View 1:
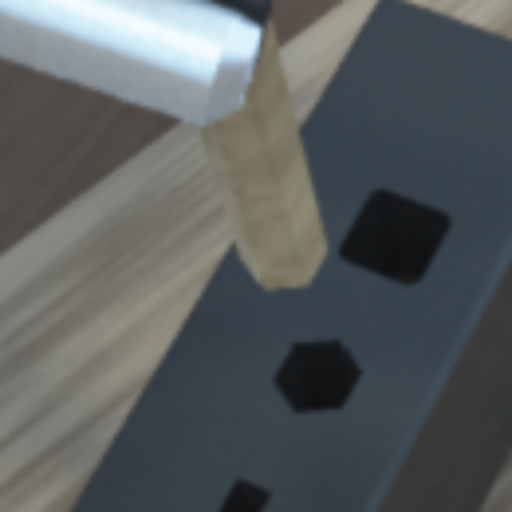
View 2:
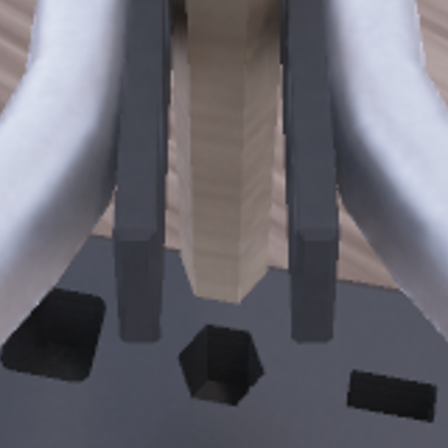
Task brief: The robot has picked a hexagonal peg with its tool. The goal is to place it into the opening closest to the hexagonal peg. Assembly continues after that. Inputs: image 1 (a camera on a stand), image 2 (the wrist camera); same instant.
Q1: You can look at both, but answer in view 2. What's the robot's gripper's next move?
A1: It's lined up and straight, so push it straight in.
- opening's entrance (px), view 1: (317, 375)
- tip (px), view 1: (284, 255)
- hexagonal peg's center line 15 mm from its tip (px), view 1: (260, 170)
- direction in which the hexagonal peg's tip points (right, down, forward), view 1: [0.00, 0.44, 0.90]
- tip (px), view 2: (223, 264)
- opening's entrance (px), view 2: (220, 363)
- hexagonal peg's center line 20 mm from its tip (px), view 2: (224, 167)
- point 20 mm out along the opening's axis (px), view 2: (220, 290)
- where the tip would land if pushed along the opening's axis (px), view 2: (223, 361)
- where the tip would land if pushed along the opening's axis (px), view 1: (318, 377)
